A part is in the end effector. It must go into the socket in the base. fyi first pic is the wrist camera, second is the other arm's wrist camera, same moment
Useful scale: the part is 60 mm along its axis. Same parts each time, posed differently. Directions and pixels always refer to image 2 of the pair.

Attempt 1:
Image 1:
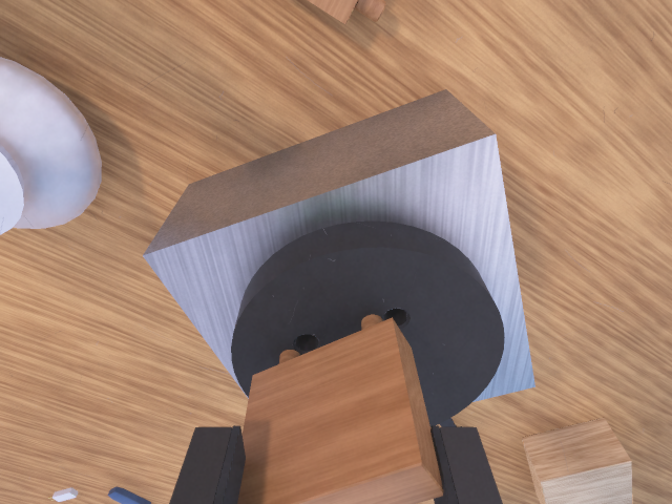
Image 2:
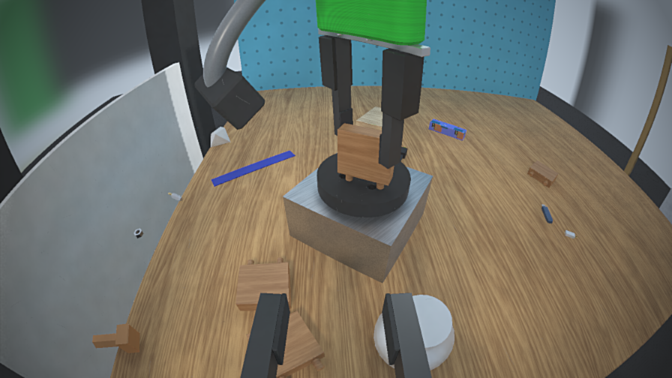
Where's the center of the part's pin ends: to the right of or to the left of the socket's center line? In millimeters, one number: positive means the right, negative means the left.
7.6
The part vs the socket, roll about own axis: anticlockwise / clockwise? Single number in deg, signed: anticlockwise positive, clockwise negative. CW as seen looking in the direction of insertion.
9
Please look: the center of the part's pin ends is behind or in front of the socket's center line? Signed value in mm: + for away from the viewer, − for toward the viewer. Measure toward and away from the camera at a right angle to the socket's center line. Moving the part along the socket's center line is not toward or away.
-3.3
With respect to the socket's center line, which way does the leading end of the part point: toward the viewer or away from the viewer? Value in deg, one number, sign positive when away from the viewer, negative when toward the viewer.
0

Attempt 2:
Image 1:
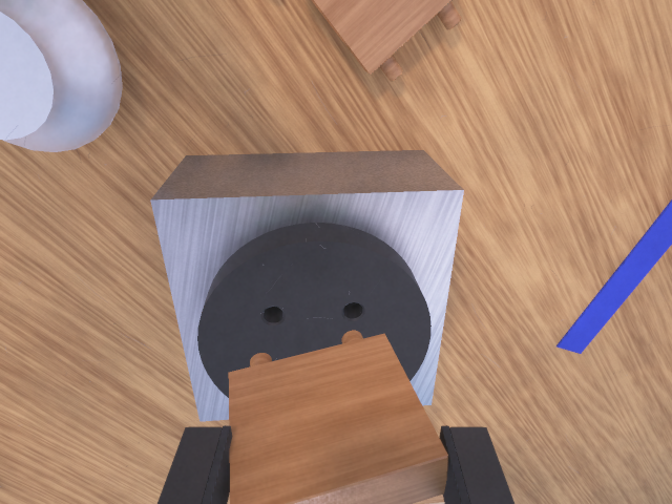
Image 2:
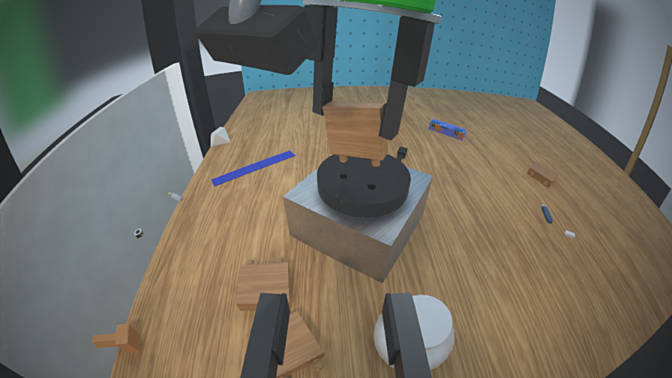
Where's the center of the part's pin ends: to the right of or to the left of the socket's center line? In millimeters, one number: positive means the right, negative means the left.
1.3
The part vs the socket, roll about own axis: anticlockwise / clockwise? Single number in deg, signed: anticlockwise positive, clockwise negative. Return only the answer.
7
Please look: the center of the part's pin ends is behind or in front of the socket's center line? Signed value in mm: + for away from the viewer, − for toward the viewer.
-5.1
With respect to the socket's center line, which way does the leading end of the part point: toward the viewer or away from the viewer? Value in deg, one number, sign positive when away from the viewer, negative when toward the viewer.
-3

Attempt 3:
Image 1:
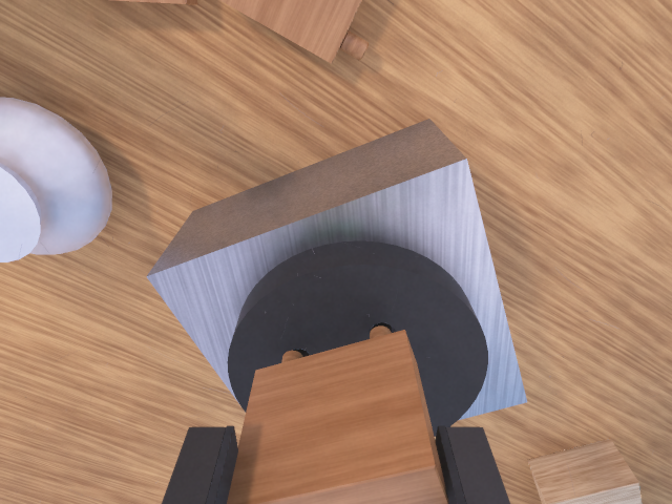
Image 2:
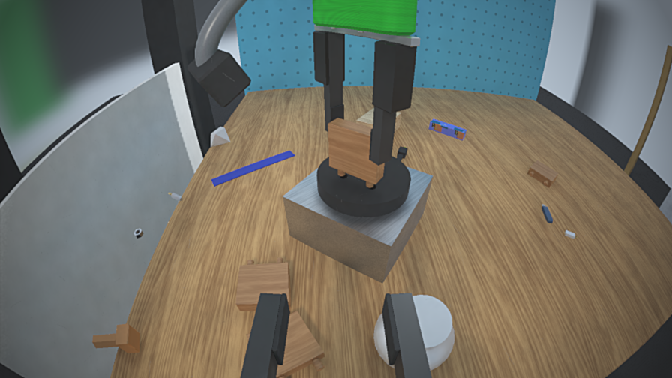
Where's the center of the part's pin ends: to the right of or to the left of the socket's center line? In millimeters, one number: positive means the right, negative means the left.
-2.2
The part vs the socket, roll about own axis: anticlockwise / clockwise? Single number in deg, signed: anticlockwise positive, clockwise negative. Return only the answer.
-2
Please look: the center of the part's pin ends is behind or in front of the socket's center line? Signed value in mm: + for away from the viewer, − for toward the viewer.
-3.8
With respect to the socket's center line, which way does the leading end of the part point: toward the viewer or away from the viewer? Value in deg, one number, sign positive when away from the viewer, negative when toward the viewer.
1

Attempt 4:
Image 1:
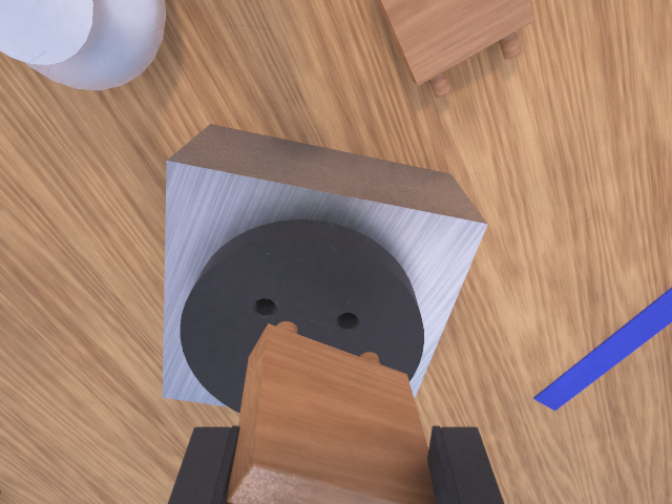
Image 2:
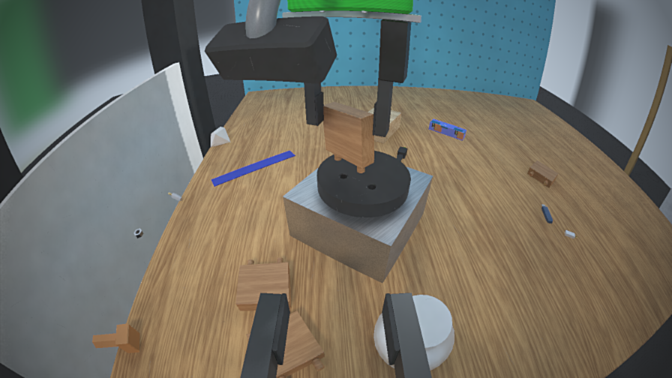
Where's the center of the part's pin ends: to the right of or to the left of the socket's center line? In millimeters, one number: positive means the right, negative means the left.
-9.1
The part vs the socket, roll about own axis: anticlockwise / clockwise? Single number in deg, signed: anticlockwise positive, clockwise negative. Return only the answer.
-17
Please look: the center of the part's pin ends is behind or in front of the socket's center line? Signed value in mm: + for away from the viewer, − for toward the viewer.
2.0
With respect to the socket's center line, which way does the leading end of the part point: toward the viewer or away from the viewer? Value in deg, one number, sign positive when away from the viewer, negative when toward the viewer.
-2
